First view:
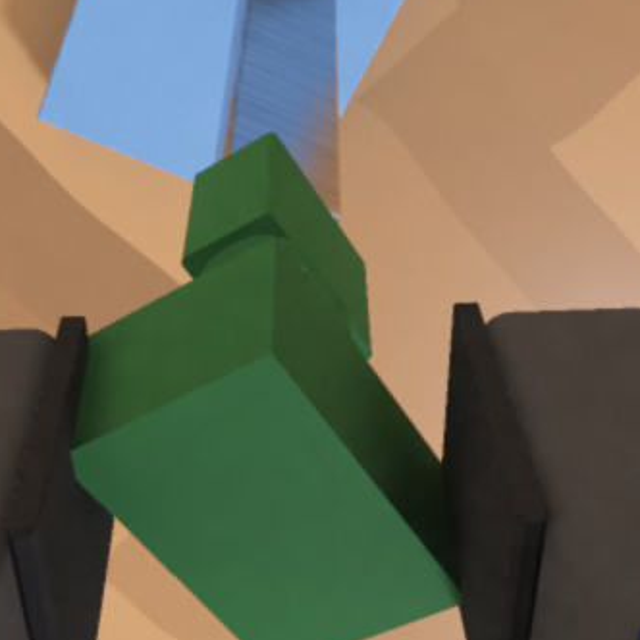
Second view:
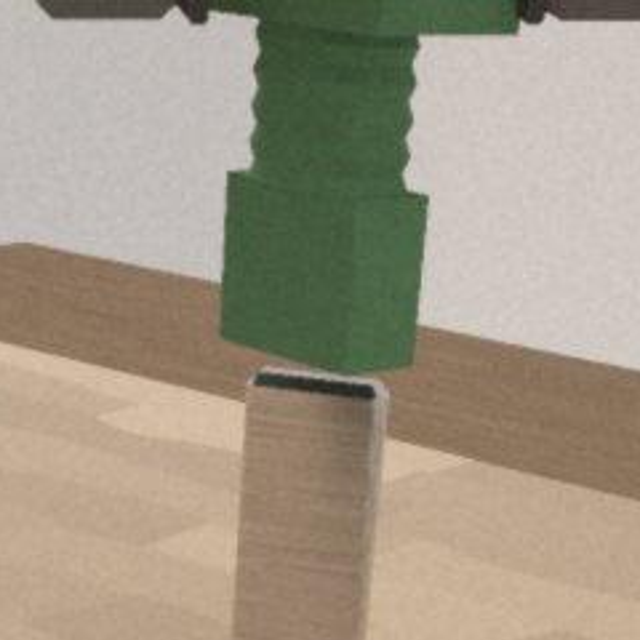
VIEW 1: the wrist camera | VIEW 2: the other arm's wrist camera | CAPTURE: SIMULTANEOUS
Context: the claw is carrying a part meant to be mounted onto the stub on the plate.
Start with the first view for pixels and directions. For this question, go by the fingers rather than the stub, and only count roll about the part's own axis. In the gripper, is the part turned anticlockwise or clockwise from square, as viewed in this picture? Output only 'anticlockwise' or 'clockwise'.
anticlockwise
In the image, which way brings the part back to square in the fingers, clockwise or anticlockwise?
clockwise
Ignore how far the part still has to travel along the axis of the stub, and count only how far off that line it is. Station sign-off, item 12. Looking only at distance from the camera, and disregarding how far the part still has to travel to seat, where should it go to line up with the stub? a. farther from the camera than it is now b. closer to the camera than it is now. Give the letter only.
a
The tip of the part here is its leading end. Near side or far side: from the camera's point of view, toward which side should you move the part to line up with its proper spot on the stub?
Far side
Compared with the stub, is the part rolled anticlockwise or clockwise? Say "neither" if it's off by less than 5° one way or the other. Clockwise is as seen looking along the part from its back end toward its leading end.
Clockwise
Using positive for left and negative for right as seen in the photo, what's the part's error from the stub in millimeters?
-1 mm
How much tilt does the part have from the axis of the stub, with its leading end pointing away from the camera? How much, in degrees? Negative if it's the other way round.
1.1
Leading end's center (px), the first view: x=282, y=221
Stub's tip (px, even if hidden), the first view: x=274, y=217
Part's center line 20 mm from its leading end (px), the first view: x=277, y=352
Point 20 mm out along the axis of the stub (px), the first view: x=267, y=347
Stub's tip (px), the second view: x=319, y=375
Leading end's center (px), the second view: x=314, y=352
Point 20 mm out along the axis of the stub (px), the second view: x=337, y=136
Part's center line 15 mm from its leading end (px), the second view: x=327, y=173
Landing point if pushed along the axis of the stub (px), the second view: x=312, y=377
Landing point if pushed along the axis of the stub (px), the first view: x=282, y=209
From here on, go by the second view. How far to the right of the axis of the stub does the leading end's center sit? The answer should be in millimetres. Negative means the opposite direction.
-1
